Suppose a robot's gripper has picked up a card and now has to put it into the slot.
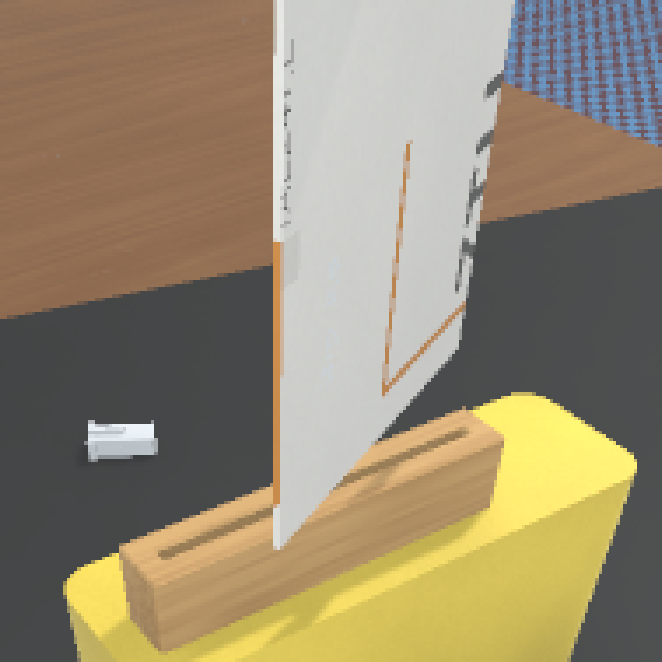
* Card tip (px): [375, 438]
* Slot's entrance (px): [322, 488]
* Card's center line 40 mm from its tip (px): [412, 66]
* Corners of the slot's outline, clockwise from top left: [158, 549], [460, 427], [468, 433], [166, 557]
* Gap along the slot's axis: 11.2 mm
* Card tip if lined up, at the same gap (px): [326, 416]
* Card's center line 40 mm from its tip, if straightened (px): [412, 66]
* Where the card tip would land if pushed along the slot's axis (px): [368, 510]

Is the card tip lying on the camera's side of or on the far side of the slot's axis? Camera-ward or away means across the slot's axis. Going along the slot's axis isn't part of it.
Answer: Camera's side

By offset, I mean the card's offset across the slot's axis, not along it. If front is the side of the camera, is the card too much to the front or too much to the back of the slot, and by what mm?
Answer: Too much to the front, 4.7 mm.

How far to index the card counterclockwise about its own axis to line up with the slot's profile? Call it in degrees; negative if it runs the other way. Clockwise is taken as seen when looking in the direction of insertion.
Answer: -27

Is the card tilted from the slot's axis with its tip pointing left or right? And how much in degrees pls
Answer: 0°
